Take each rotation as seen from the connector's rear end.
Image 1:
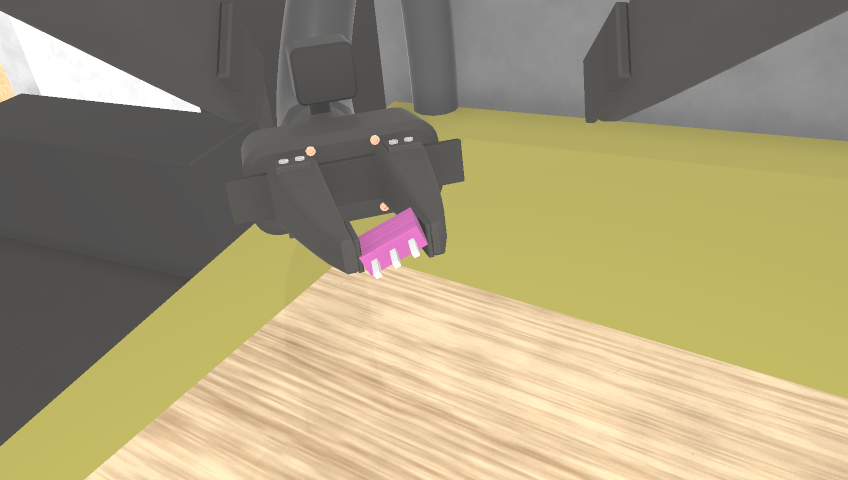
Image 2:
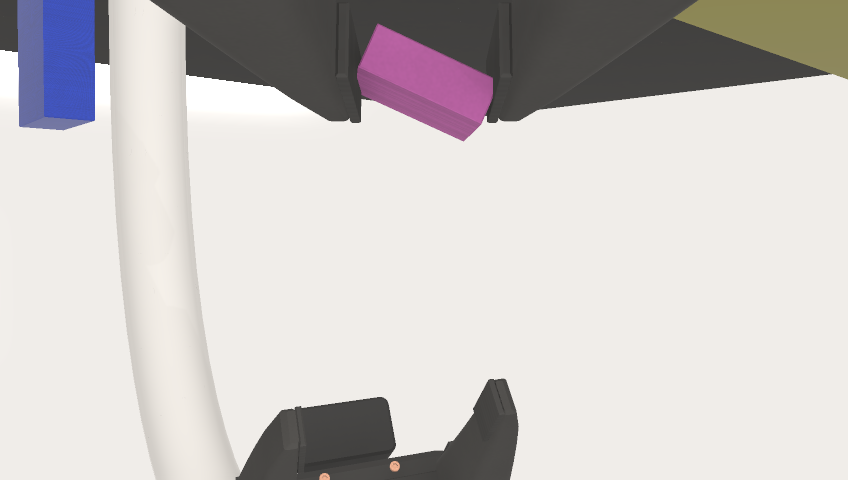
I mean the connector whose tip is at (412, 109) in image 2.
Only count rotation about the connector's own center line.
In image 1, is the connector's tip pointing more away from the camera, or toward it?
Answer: toward
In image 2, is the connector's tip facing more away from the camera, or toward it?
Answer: away
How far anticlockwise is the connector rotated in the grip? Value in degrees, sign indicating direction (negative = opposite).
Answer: -23
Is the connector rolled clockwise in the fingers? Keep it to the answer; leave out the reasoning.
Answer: yes
